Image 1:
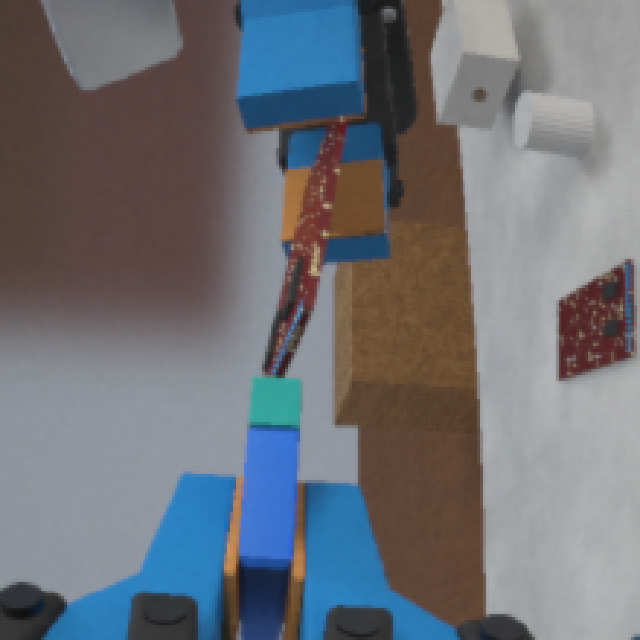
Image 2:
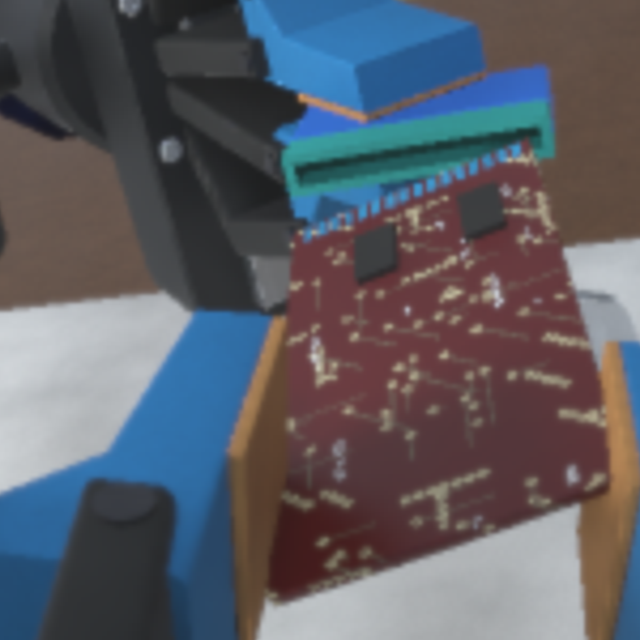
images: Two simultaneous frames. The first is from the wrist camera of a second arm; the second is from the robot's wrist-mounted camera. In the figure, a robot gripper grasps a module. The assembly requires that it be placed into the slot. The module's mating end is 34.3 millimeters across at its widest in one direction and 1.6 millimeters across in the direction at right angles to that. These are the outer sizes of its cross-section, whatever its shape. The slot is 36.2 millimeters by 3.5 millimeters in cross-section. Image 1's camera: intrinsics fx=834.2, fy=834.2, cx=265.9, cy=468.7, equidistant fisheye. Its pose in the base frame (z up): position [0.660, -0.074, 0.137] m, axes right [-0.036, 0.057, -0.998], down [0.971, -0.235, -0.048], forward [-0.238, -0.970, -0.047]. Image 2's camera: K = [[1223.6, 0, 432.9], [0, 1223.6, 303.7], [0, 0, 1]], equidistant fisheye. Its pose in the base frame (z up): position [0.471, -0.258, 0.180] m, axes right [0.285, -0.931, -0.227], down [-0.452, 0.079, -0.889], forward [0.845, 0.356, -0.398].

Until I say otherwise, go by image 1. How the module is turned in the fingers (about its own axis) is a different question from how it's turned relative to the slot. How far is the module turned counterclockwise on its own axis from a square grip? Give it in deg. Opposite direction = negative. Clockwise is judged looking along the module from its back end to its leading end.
+26

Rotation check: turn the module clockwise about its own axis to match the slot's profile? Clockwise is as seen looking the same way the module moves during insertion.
yes

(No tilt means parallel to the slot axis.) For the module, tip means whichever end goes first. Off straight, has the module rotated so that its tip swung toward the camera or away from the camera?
Toward the camera

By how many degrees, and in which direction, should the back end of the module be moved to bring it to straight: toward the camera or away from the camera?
6°, toward the camera

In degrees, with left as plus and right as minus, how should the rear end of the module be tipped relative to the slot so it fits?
+6°

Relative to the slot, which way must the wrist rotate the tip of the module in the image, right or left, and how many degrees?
Right, 6 degrees

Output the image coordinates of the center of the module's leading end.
x=278, y=378

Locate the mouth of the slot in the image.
x=272, y=446

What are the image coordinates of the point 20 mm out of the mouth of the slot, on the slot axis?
x=279, y=338

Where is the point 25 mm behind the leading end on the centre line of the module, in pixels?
x=300, y=270

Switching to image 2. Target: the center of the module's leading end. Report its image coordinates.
x=411, y=190

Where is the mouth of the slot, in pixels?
x=416, y=156

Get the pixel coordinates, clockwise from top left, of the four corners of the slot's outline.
x=292, y=165, x=539, y=125, x=543, y=148, x=298, y=187

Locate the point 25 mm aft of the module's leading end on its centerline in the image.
x=420, y=287

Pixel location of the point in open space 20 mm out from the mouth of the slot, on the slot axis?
x=403, y=210

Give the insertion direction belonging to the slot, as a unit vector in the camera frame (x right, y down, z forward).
[0.07, -0.46, 0.89]

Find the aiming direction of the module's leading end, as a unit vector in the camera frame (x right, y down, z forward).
[-0.06, -0.53, 0.84]

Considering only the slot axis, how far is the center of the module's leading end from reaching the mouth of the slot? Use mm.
12.5 mm

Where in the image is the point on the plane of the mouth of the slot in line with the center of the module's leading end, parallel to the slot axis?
x=419, y=158

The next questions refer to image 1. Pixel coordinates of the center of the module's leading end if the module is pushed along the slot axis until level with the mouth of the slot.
x=274, y=447

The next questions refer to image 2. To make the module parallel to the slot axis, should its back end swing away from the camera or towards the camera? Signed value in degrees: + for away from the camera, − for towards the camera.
-3

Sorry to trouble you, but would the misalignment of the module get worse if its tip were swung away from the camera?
No
